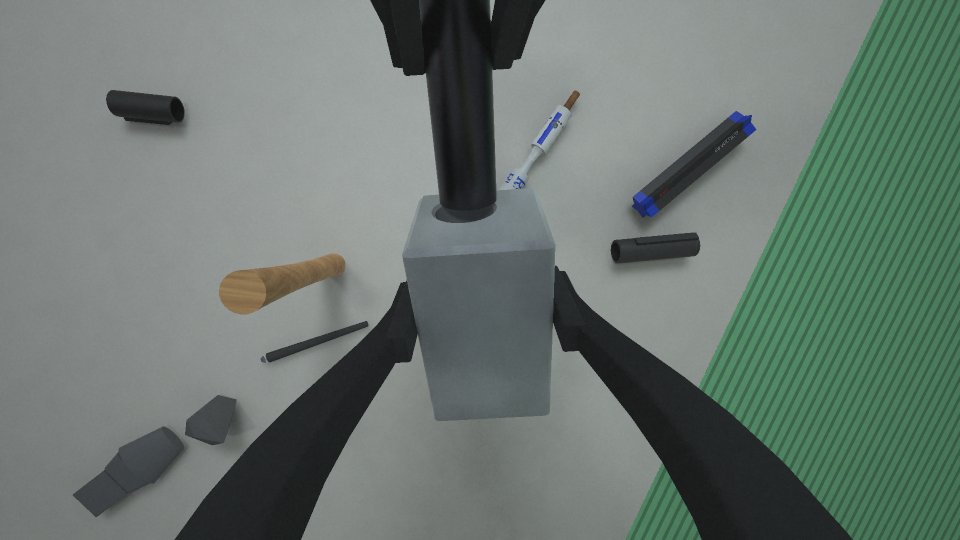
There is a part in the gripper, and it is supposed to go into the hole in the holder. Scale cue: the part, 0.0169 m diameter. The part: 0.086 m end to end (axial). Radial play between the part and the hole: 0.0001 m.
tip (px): [468, 199]
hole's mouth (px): [464, 208]
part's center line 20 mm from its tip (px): [463, 129]
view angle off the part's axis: 69.8°
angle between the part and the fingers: 58.8°
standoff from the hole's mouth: 1.2 mm
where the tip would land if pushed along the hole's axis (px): [468, 203]
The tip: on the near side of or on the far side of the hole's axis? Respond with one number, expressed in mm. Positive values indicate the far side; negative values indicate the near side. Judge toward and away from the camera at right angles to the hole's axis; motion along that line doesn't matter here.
+3.7
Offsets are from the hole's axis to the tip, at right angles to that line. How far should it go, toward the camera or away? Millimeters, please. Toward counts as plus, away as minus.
+3.7 mm
